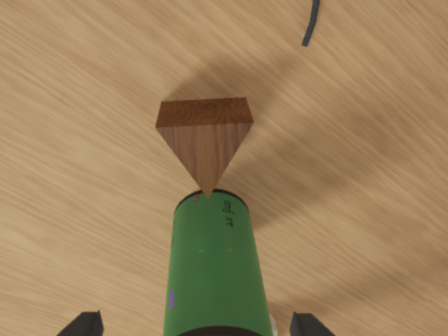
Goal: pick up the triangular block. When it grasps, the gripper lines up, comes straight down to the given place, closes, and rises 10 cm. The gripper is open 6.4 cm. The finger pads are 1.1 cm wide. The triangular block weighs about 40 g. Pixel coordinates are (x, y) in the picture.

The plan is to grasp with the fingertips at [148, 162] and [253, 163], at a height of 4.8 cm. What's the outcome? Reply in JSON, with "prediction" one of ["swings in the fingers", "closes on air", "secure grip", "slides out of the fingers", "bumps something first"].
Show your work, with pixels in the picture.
Way in: clear.
Between the pads: nothing. They close 0.8 cm short of it.
Answer: {"prediction": "closes on air"}
